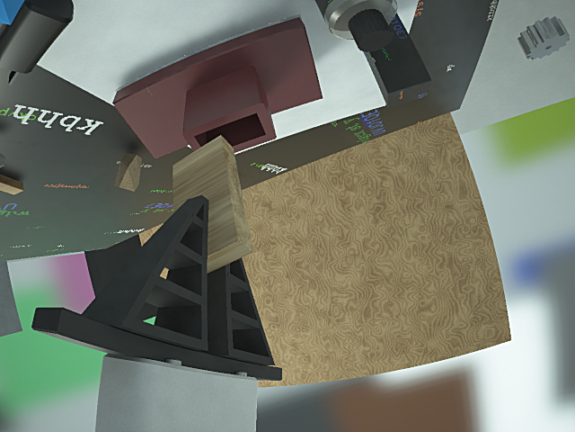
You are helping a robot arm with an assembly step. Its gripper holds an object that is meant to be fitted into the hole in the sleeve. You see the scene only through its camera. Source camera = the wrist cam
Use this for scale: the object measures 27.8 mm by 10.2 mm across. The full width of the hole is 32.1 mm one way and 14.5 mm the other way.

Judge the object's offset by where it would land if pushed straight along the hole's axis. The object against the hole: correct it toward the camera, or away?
toward the camera
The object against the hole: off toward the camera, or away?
away
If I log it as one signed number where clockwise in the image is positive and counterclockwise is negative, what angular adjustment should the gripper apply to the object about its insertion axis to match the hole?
11°
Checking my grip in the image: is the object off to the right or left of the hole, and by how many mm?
Left, 13.6 mm
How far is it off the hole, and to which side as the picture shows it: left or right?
13.6 mm to the left
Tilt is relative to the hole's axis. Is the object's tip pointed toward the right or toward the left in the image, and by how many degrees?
Toward the left, 3°
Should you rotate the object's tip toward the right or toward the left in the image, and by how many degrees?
Toward the right, 3°
